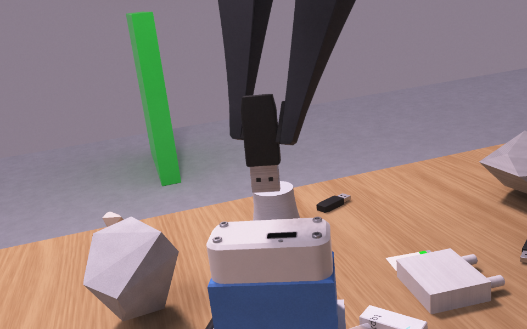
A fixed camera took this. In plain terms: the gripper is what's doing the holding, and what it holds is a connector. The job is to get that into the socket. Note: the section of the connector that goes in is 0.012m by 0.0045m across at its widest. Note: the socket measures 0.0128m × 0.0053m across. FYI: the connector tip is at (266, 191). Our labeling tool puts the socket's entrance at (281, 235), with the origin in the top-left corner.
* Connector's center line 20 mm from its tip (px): (262, 145)
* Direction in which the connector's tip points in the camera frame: [0.09, 0.97, 0.20]
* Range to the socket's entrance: 22.8 cm
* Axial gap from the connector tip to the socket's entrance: 18.5 mm
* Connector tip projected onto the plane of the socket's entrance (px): (270, 229)
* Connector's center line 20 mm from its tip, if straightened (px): (261, 146)
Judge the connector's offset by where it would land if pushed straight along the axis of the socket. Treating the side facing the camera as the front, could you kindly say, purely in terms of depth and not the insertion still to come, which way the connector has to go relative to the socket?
Toward the front
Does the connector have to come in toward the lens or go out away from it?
in
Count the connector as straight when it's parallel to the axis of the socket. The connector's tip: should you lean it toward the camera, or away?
away
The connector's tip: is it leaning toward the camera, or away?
toward
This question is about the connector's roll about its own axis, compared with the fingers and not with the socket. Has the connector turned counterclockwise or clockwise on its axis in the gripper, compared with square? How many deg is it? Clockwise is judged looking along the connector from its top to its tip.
26° counterclockwise
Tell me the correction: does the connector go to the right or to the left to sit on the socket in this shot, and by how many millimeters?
To the right, 4.5 millimeters
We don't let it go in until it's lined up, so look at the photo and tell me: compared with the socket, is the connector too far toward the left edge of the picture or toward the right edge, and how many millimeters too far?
Toward the left edge, 4.5 mm
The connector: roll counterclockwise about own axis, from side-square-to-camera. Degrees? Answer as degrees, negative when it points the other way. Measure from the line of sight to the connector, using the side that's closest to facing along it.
-7
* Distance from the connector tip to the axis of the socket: 8.2 mm
